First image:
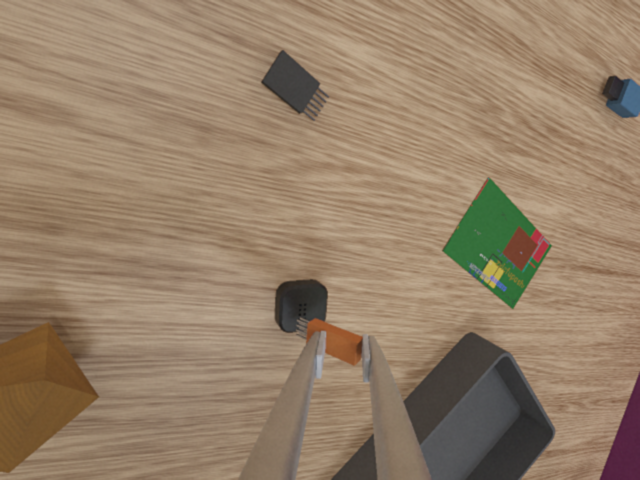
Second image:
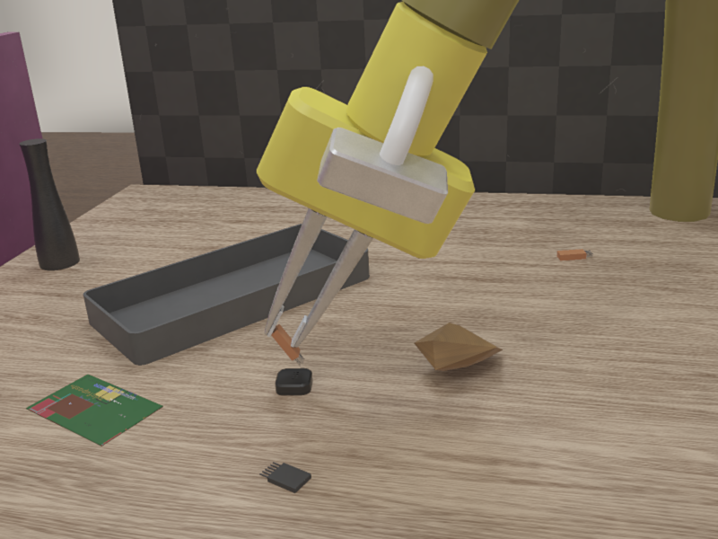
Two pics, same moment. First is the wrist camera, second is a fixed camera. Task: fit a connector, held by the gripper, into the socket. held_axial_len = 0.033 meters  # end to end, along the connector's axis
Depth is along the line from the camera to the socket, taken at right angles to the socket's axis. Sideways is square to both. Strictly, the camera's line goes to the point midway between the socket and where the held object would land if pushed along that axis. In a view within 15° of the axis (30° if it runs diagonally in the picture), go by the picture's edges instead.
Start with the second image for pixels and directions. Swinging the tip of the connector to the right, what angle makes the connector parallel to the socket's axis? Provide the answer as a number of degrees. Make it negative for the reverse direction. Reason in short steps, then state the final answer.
Tip at (302,362)
30 mm back along its center line: (277,331)
If it were straight, that would be at (298,326)
The difference has a component of 22.2 px to the left
At about 1.4 px/mm, that's 22.2 / 1.4 = 15.9 mm
Its rear end leans asin(15.9 / 30) = 32° that way, so its tip points to the right
Answer: -32
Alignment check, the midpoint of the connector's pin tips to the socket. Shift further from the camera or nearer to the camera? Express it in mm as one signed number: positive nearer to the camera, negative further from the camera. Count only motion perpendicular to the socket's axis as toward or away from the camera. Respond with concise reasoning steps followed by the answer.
The second image: tip at (302,362), socket at (295,375)
The first image: tip at (298,326), socket at (302,312)
Let g be the gap along the axis, d the offset away from the second image's camera, and s the offset to the right in the second image
s ≈ 5.8 mm
In the second image it looks 8.5 mm out along the axis: 0.86 g + 0.52 d = 8.5
In the first image it looks -5.8 mm across the axis (right is positive): -0.53 d - 0.85 s = -5.8
Solving: g = 8.9 mm, d = 1.6 mm
Answer: +1.6
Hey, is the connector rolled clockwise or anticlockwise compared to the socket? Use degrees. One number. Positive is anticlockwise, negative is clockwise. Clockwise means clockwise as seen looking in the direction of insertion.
+1
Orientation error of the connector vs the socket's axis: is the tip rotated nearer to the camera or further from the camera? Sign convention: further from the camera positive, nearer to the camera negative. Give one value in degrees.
-9
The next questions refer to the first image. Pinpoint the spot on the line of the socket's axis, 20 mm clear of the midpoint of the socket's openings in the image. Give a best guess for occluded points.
(318,329)
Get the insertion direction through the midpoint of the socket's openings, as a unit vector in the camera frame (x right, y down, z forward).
[-0.40, -0.22, 0.89]
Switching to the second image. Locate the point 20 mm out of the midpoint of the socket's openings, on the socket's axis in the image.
(293,351)
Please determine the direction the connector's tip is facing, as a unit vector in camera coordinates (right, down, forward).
[0.58, 0.77, 0.26]
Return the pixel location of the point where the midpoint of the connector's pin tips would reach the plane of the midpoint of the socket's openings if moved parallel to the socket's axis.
(303,372)
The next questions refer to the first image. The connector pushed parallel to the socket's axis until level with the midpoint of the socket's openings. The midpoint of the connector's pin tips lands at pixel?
(292,318)
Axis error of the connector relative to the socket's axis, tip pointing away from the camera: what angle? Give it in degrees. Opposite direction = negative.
-25
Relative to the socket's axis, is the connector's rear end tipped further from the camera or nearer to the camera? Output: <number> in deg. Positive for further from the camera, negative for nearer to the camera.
+25
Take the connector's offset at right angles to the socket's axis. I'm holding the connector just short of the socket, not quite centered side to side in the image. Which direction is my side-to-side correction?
Rightward.
